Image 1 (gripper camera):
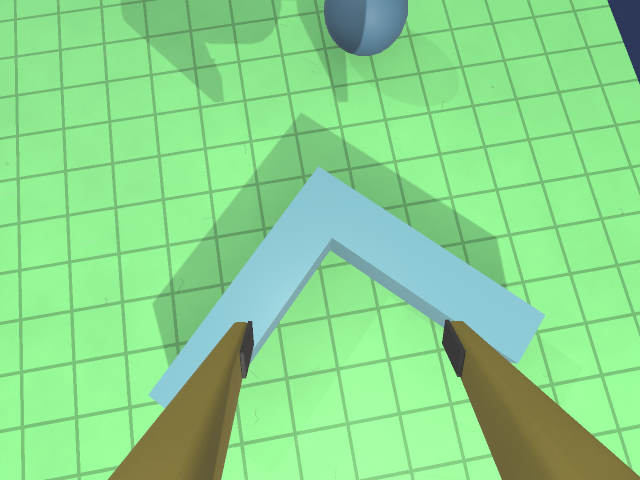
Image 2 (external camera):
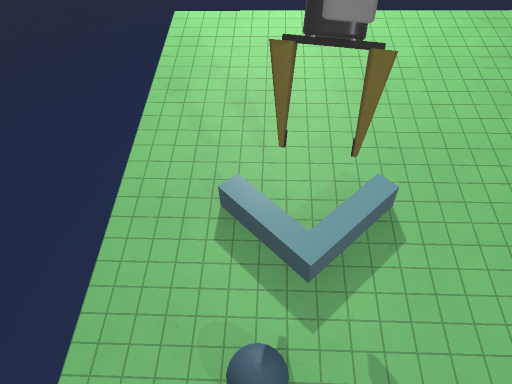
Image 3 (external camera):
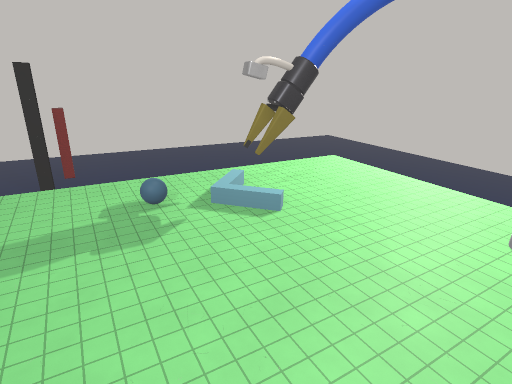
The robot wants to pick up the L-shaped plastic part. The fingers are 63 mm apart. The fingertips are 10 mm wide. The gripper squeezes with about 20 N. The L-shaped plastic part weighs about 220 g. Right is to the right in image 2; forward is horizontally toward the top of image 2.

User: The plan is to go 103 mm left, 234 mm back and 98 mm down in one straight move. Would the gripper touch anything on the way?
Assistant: Yes
